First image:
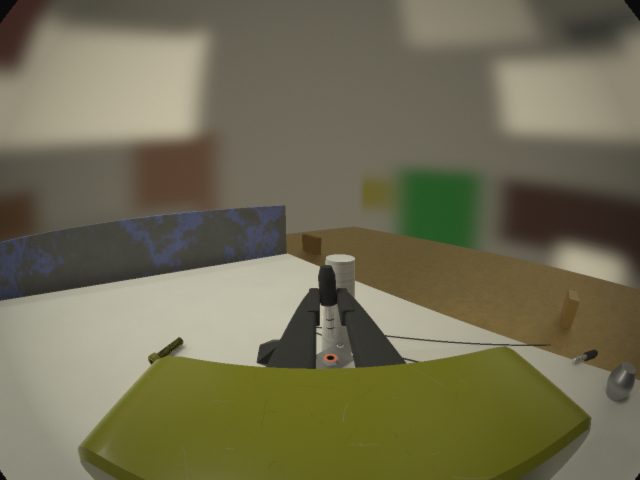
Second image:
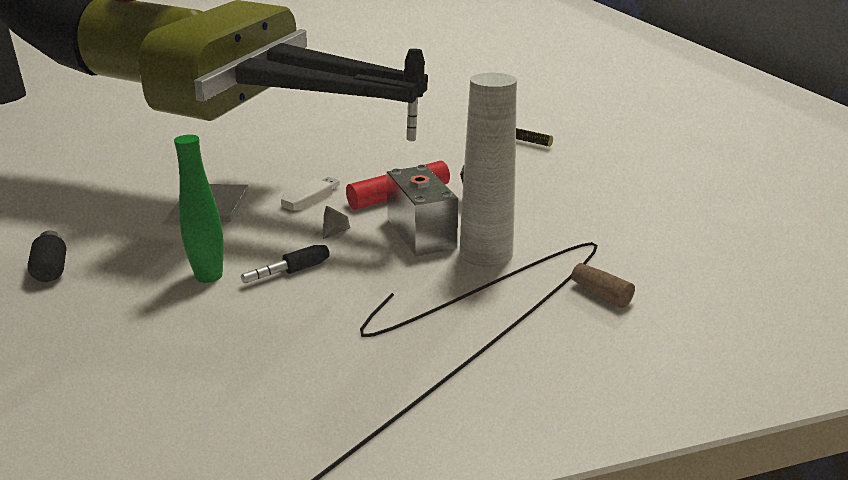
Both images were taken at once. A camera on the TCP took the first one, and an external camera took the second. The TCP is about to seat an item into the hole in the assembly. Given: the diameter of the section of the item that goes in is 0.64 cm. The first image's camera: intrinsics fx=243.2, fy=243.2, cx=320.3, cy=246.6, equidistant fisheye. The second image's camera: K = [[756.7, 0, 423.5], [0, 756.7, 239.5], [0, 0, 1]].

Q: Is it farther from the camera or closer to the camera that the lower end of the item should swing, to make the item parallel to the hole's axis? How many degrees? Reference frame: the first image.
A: 1.3° farther

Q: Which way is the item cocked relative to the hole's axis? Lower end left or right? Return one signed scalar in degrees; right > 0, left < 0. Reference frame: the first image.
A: +5.0

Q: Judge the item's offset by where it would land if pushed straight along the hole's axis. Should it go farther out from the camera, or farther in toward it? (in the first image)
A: Farther out from the camera, 5.9 mm.

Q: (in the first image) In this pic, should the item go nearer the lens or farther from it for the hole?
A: Farther
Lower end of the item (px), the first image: [331, 336]
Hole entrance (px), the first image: [330, 357]
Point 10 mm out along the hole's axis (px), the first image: [330, 348]
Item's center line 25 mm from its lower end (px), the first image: [329, 309]
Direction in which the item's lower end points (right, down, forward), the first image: [0.08, 0.98, 0.20]
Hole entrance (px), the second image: [419, 179]
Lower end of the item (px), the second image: [411, 140]
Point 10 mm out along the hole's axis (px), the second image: [419, 165]
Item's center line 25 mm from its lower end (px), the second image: [412, 102]
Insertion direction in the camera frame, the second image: [0.00, 0.87, 0.48]
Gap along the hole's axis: 26.6 mm
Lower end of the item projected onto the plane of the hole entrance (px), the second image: [411, 177]
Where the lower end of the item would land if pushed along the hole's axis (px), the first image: [330, 362]
